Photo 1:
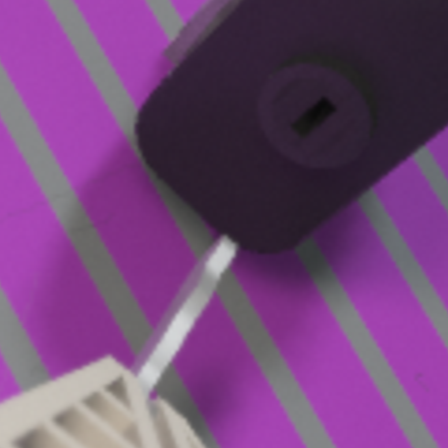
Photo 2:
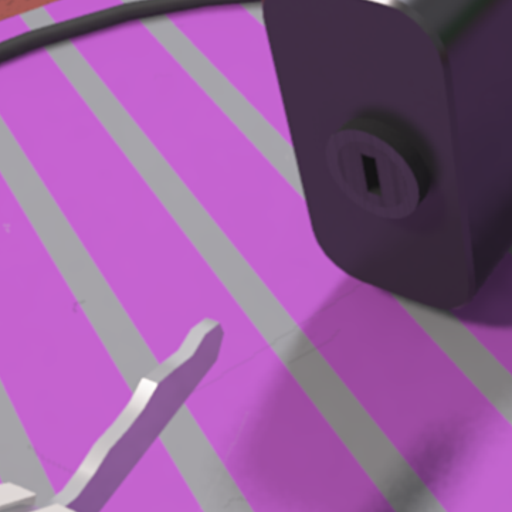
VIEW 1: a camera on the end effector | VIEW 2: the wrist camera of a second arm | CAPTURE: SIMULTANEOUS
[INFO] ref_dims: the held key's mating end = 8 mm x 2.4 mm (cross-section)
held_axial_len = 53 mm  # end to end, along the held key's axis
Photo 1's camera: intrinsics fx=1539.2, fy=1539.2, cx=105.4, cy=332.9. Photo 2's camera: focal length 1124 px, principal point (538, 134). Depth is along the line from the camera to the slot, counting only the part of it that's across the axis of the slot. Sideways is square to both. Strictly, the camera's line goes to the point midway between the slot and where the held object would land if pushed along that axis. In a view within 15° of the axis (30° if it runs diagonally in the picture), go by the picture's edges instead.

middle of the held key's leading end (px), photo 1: (226, 244)
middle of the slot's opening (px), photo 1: (313, 117)
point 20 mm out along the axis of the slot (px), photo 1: (270, 182)
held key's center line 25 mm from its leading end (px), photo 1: (153, 361)
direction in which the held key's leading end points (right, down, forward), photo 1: [0.43, -0.65, 0.63]
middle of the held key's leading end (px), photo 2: (215, 325)
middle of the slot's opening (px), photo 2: (371, 175)
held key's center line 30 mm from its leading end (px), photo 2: (76, 499)
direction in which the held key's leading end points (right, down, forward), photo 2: [0.41, -0.64, 0.65]
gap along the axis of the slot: 40 mm
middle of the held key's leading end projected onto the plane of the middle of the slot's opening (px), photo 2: (366, 166)
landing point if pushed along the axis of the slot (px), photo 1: (316, 108)
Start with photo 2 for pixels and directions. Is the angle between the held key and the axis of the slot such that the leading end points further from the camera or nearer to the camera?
nearer
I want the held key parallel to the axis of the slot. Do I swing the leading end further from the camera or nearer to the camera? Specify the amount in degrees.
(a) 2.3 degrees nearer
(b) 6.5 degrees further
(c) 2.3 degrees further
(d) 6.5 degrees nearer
c
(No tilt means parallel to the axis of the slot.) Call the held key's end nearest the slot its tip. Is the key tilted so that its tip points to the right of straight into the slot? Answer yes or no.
no
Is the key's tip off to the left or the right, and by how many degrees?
The left, 4.8°
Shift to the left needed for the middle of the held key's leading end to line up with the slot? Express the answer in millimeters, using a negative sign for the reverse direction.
-2
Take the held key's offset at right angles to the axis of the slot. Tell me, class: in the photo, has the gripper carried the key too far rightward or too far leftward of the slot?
It has carried it too far leftward.
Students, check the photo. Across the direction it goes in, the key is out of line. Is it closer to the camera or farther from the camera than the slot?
Closer
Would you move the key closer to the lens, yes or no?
No
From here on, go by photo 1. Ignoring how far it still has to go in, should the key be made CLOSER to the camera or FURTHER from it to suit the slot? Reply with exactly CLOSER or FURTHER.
FURTHER
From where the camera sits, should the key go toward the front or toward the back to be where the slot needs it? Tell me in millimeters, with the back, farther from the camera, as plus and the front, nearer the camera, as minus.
+2 mm
